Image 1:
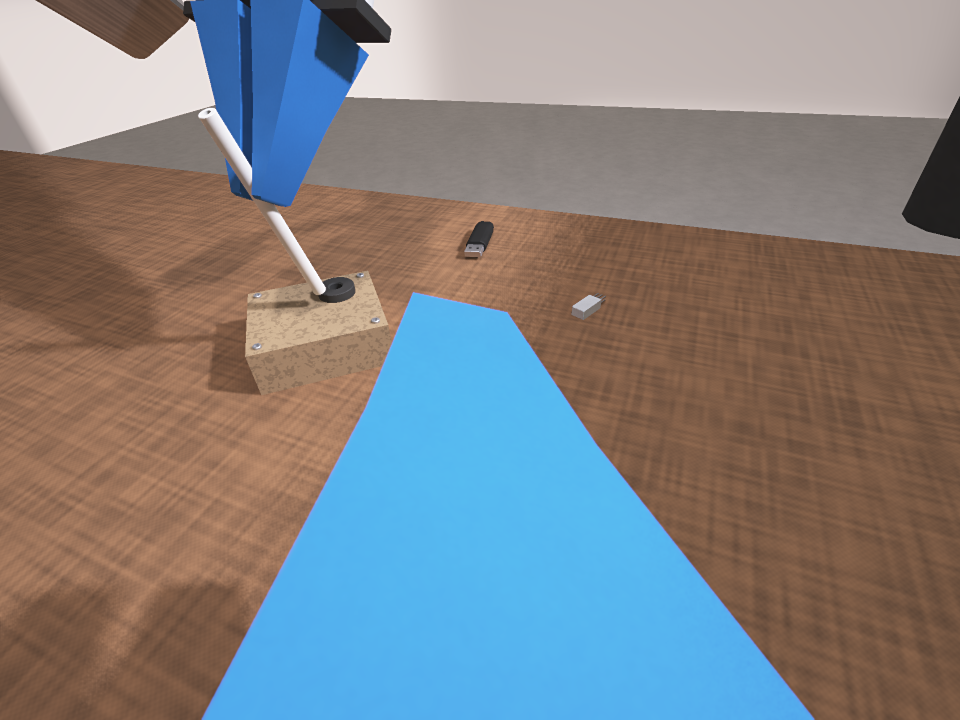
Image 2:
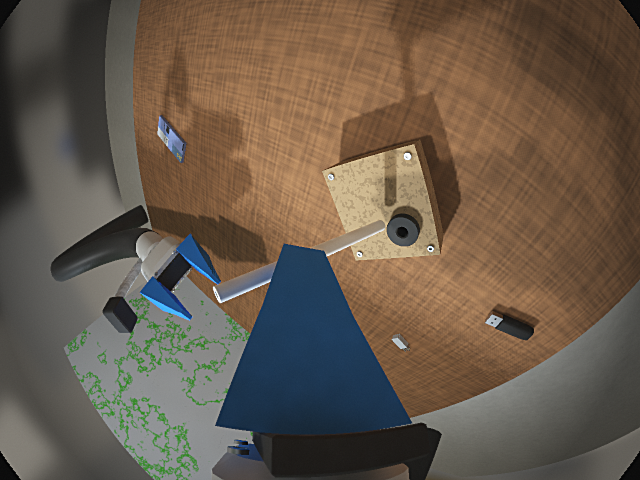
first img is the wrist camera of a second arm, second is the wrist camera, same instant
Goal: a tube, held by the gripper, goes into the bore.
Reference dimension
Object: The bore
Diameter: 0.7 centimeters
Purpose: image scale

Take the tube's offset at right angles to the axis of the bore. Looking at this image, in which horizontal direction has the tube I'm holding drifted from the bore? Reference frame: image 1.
To the left.
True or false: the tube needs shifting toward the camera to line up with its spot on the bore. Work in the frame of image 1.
False
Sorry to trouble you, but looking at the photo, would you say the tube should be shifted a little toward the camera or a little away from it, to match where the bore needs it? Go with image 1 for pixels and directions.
away
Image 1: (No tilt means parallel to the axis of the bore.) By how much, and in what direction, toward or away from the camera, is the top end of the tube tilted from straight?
15° toward the camera
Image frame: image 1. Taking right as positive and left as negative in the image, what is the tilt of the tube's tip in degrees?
13°
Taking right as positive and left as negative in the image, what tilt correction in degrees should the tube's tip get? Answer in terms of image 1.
-13°
